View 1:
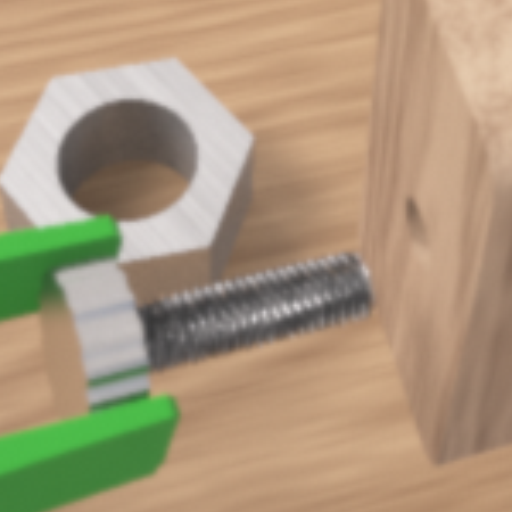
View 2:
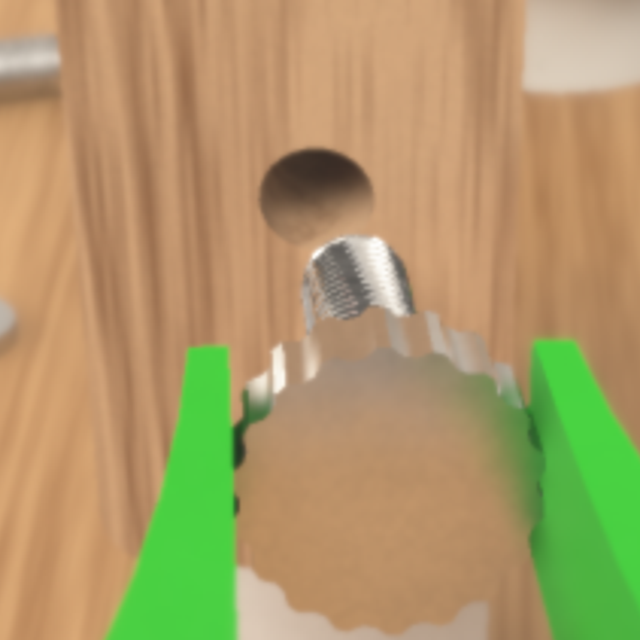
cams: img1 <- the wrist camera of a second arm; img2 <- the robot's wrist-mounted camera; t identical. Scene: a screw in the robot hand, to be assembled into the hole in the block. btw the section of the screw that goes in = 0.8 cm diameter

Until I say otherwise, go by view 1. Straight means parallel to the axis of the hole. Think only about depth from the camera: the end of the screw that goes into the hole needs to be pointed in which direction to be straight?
Toward the camera

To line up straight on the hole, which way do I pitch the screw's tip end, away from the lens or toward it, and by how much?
Toward the lens, 12°
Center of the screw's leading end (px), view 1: (360, 284)
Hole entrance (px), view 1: (418, 234)
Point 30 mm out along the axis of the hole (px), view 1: (166, 297)
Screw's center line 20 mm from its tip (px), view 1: (198, 325)
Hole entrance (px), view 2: (316, 199)
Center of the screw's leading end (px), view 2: (354, 283)
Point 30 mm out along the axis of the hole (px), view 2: (296, 431)
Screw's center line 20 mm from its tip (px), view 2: (372, 393)
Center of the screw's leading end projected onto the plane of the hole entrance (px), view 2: (358, 228)
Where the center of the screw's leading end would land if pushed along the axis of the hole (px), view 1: (424, 267)

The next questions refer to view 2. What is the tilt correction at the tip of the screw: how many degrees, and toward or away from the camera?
11° toward the camera

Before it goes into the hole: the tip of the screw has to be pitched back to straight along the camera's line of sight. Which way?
Toward the lens
